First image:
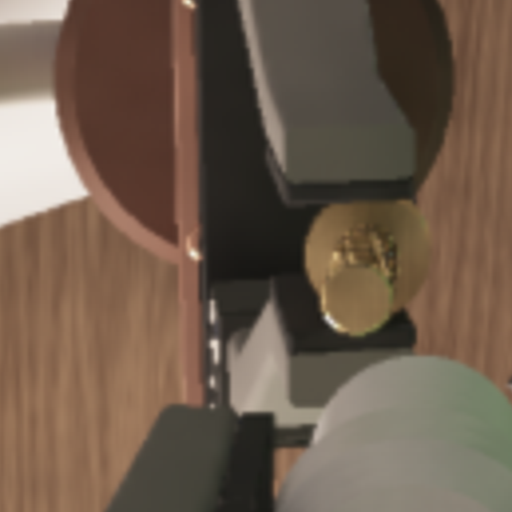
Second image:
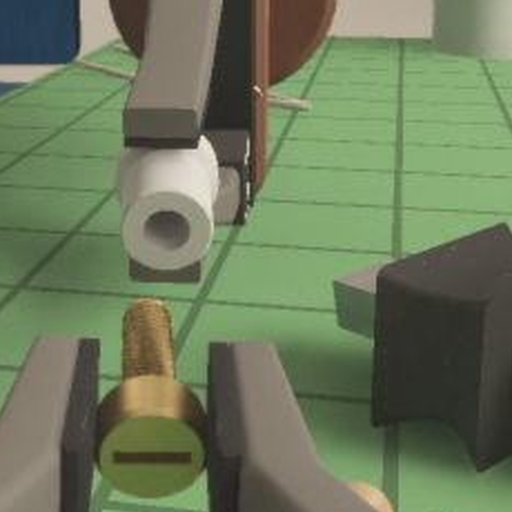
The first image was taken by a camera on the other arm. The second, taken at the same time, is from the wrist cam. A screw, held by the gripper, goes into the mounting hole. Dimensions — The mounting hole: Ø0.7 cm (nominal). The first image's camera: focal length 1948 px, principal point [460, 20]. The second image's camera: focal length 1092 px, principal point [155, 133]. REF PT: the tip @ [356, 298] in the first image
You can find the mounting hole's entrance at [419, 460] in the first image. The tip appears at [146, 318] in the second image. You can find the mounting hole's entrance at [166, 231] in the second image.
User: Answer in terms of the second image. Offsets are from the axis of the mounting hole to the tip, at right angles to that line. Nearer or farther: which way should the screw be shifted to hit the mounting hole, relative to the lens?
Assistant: Farther
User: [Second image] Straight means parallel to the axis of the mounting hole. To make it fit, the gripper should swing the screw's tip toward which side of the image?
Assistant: Right
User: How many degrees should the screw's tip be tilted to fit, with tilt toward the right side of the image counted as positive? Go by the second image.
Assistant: 2°
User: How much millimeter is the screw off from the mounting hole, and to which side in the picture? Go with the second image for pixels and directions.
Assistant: 2.5 mm to the left
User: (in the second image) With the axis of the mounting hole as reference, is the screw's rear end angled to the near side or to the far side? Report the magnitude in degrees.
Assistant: 0°
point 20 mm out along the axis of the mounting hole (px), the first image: [423, 373]
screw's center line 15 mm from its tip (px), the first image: [365, 264]
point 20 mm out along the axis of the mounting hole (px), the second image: [166, 302]
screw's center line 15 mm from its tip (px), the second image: [149, 396]
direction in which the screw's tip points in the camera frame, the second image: [-0.03, -0.39, 0.92]
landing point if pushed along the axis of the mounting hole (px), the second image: [150, 196]
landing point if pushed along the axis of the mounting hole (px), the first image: [332, 421]
